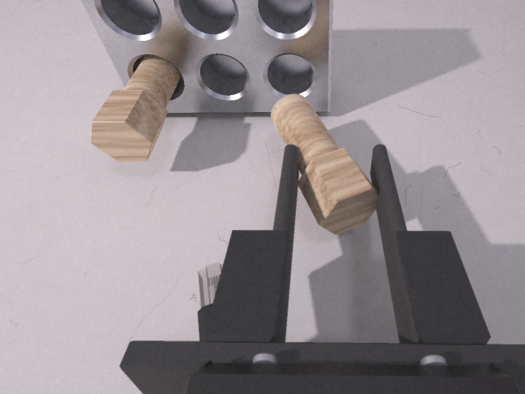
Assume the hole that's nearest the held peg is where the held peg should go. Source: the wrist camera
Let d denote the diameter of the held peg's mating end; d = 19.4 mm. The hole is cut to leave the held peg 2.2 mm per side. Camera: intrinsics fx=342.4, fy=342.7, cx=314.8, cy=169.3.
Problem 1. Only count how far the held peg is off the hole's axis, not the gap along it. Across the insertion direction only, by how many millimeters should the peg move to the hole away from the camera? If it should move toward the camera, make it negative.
-4.6 mm
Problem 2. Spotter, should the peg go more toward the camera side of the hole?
Yes
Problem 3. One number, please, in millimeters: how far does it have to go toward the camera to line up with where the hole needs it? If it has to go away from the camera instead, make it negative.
+4.6 mm
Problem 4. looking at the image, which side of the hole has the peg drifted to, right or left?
right
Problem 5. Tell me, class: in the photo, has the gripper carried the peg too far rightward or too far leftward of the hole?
It has carried it too far rightward.
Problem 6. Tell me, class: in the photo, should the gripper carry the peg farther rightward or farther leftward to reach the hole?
It should carry it farther leftward.
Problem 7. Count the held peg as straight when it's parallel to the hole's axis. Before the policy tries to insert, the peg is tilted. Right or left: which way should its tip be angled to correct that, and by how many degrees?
Right, 24 degrees
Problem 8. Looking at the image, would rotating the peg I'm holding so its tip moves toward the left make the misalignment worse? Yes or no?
Yes
